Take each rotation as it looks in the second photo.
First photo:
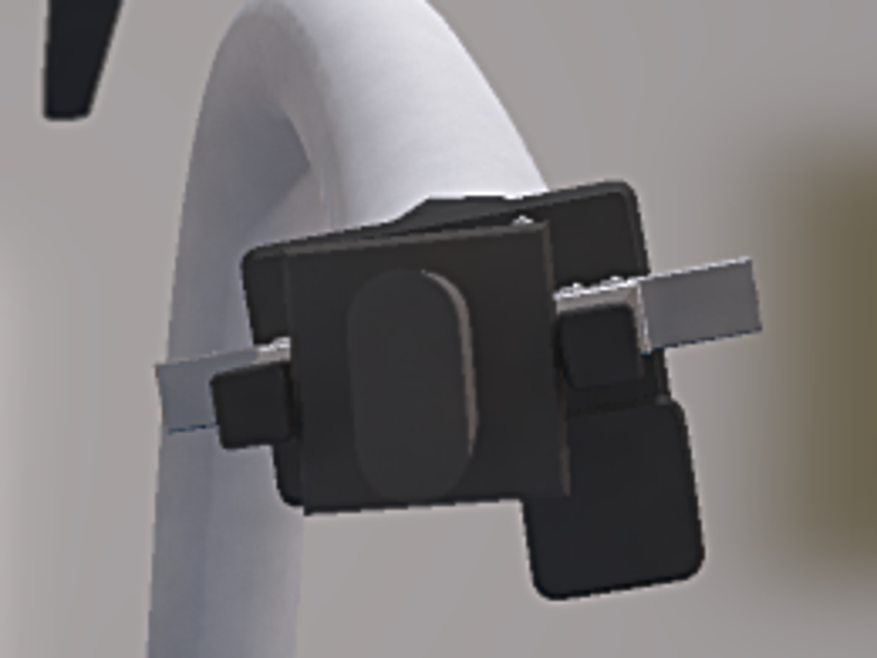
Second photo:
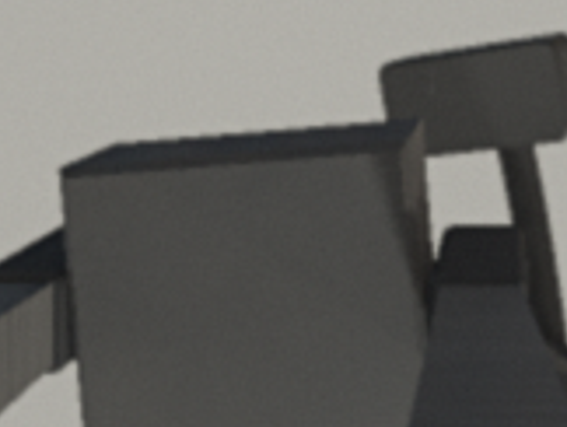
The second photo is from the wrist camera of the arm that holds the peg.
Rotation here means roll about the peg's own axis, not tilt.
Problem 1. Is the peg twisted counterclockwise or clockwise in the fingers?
Counterclockwise
